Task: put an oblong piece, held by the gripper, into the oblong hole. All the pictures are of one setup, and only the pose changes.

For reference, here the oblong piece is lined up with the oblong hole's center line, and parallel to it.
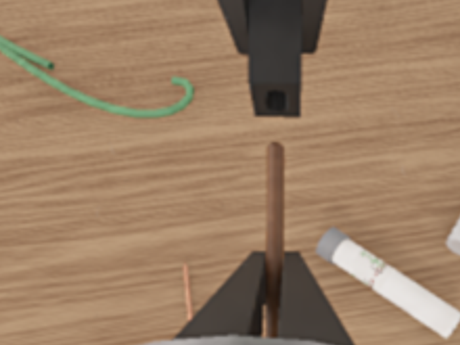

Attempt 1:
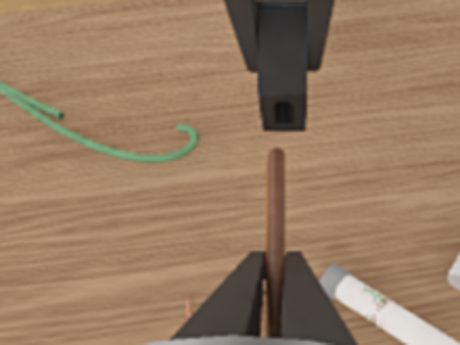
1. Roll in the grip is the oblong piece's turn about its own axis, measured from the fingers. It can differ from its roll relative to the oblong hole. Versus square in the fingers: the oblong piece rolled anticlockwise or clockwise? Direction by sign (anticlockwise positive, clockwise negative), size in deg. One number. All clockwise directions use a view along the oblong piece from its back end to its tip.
-7.0

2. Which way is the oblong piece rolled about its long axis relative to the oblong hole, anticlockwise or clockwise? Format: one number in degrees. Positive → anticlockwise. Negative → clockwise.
-7.1

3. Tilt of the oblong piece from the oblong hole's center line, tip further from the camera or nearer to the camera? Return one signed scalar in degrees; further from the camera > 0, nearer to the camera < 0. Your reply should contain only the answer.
8.2

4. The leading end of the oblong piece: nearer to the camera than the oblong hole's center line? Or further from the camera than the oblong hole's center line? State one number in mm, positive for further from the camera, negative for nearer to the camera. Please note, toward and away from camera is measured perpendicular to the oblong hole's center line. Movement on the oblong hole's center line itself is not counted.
-0.1
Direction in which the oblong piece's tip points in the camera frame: [-0.02, -0.92, 0.40]

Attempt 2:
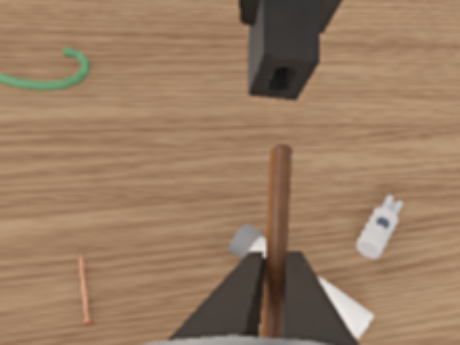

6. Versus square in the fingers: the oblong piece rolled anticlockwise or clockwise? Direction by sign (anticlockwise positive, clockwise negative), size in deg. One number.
-11.1

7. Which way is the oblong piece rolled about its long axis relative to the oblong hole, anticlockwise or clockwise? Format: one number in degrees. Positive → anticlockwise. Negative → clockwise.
3.2

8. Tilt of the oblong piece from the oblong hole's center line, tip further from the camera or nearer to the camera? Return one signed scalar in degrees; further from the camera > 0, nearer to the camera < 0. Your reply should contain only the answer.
-12.2

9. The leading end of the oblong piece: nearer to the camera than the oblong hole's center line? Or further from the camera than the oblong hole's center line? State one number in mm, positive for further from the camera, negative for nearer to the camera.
5.2
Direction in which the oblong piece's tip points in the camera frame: [0.05, -1.00, -0.05]

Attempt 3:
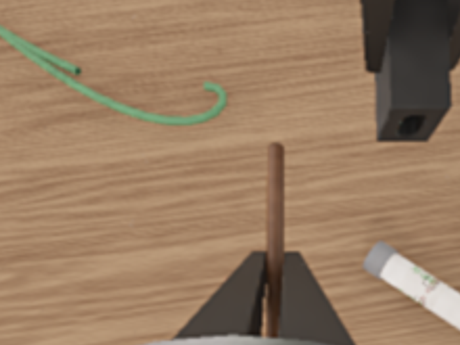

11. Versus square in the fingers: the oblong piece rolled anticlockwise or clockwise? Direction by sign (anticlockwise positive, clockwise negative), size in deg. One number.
-2.1

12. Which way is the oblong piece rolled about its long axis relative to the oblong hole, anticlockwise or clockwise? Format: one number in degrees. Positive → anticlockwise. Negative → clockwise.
-2.1

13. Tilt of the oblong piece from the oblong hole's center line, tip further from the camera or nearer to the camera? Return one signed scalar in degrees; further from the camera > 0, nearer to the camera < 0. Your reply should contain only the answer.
0.0

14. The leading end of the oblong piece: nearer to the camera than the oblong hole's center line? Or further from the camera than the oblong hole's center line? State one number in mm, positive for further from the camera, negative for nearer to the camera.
11.3
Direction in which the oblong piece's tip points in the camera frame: [0.00, -0.99, 0.16]

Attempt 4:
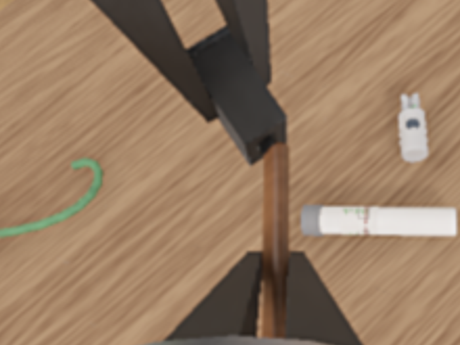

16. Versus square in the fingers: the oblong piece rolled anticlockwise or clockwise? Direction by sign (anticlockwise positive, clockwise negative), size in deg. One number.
-19.4

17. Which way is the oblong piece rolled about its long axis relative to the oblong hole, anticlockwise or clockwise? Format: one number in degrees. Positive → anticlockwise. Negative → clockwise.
-19.3

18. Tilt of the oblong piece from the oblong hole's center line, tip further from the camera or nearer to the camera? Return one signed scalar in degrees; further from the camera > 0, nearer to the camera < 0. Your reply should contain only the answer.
8.9

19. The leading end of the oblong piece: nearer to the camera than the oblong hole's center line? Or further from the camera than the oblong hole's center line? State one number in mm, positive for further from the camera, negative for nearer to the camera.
-5.3
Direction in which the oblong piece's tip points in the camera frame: [0.00, -0.99, 0.16]
